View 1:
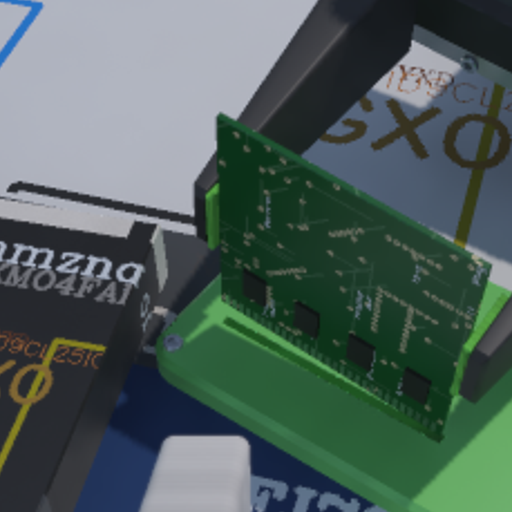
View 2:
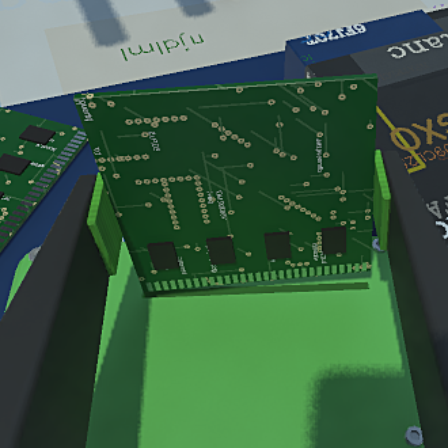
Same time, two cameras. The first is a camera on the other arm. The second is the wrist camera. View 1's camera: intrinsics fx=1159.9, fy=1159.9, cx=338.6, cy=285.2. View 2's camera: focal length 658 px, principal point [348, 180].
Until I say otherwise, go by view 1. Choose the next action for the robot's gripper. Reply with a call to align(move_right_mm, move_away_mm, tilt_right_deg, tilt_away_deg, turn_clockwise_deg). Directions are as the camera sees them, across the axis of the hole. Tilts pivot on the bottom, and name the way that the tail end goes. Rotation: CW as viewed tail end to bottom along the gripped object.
align(0.0, 0.0, -3, 6, 0)
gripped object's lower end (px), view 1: [329, 364]
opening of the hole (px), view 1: [329, 376]
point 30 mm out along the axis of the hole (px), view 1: [330, 291]
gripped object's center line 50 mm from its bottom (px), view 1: [344, 230]
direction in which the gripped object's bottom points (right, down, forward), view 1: [-0.06, 0.57, 0.82]
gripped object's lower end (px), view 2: [258, 279]
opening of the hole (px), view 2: [258, 289]
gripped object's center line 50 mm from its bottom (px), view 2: [236, 135]
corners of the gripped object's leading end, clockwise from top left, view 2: [147, 287], [366, 266], [367, 271], [147, 292]
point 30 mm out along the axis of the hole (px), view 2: [259, 219]
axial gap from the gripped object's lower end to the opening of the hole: 5 mm
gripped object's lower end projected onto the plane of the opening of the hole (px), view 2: [258, 289]
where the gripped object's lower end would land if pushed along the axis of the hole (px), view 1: [329, 376]
